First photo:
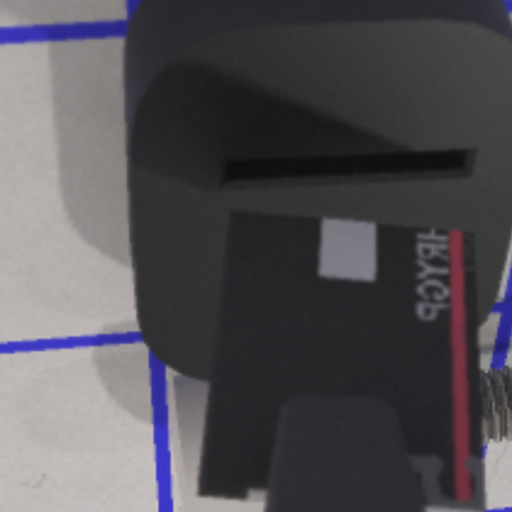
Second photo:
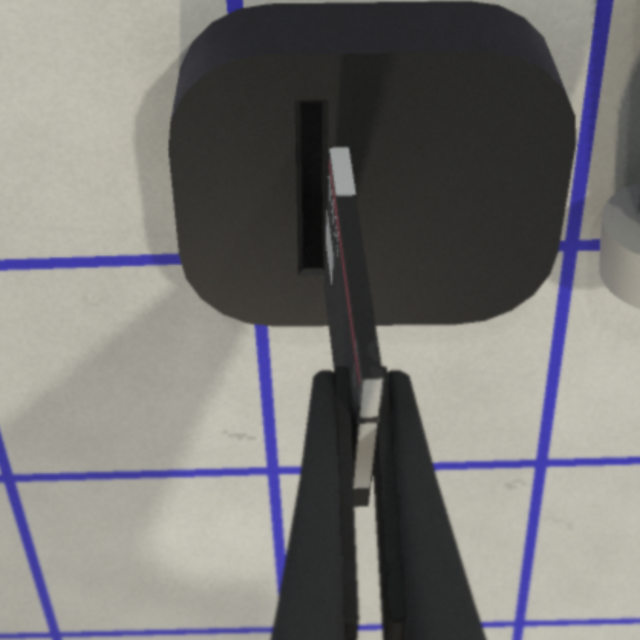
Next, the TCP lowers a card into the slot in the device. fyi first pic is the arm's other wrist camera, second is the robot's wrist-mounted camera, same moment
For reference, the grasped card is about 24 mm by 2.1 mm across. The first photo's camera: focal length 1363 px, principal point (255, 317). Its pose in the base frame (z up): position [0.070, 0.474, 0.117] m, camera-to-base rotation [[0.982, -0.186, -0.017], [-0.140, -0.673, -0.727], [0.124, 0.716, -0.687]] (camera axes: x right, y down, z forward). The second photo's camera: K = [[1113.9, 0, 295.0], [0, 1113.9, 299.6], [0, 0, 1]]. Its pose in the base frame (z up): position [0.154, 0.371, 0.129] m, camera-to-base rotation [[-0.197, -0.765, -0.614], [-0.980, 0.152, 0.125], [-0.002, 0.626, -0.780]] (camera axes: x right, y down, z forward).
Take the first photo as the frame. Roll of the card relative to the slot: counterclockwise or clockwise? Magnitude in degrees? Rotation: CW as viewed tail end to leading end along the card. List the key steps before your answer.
Across its leading end, its midline runs from (229, 215) to (472, 238)
Matched to the slot, that would run from (229, 217) to (473, 237)
So it's rolled about 1° clockwise
Answer: 1° clockwise
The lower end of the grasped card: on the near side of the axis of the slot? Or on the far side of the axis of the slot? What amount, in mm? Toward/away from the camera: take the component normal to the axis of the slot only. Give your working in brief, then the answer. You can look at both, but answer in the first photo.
The first photo: leading end at (351, 227), slot at (348, 169)
The second photo: leading end at (335, 221), slot at (312, 193)
Let g be the gap along the axis, d the offset away from the first photo's camera, and s the offset to the right in the first photo
s ≈ -1.2 mm
In the first photo it looks 5.5 mm out along the axis: 0.66 g + 0.75 d + 0.01 s = 5.5
In the second photo it looks 2.7 mm across the axis (right is positive): 0.96 d - 0.27 s = 2.7
Solving: g = 5.5 mm, d = 2.5 mm
Answer: 2.5 mm to the far side
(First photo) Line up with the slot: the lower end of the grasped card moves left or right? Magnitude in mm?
1.2 mm right
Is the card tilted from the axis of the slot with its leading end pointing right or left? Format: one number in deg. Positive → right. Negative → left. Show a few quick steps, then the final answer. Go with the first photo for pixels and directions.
Leading end at (351, 227)
20 mm back along its center line: (344, 389)
If it were straight, that would be at (390, 379)
The difference has a component of 46.6 px left
At about 11.33 px/mm, that's 46.6 / 11.33 = 4.1 mm
Its tail end leans asin(4.1 / 20) = 12° that way, so its leading end points right
Answer: 12
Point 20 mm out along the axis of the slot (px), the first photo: (387, 312)
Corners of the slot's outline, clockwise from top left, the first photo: (227, 165), (470, 153), (466, 173), (226, 185)
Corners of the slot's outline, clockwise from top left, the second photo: (300, 104), (322, 104), (322, 271), (302, 272)
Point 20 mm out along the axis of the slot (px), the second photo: (313, 293)
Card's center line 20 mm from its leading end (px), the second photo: (353, 354)
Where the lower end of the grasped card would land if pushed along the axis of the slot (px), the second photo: (334, 196)
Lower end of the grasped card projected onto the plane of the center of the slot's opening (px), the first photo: (341, 190)
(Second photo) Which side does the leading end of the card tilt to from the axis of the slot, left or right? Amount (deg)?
4° left
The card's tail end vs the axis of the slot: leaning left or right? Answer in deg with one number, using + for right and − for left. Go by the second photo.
4
